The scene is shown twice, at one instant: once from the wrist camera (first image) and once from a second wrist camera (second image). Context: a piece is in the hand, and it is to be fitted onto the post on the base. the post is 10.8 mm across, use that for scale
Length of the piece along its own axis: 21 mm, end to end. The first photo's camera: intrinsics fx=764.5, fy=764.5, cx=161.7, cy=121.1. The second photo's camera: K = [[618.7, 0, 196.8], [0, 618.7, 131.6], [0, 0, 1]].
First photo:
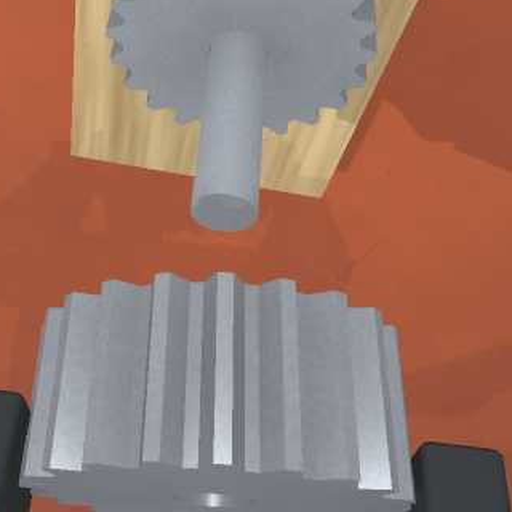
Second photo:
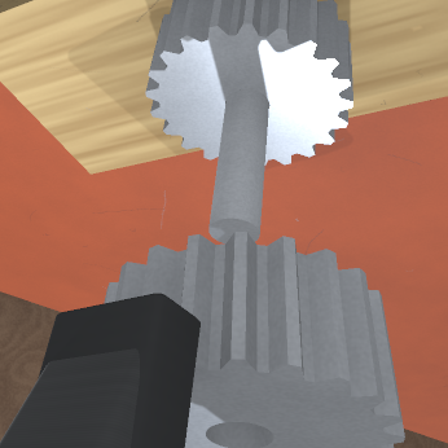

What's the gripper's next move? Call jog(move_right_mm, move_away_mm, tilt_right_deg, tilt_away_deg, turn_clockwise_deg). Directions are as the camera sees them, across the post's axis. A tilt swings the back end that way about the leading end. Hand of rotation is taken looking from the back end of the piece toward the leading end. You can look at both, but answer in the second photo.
jog(-3.1, 2.9, -3, 7, 0)
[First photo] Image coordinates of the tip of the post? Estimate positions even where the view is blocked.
(223, 213)
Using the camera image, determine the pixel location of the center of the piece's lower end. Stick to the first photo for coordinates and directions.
(216, 341)
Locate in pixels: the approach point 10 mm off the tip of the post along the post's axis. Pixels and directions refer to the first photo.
(218, 268)
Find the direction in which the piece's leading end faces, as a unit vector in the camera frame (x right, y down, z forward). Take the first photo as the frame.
[0.06, -0.83, 0.56]
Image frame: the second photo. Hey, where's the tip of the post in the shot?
(234, 232)
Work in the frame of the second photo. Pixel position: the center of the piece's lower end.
(242, 317)
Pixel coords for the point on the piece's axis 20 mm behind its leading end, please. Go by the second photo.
(239, 427)
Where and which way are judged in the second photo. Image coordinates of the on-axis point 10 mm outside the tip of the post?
(229, 275)
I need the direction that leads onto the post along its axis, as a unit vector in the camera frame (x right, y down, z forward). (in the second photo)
[0.13, -0.76, 0.64]
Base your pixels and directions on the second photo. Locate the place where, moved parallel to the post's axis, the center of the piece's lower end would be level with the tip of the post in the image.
(249, 226)
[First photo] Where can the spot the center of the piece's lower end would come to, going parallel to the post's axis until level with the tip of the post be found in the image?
(226, 227)
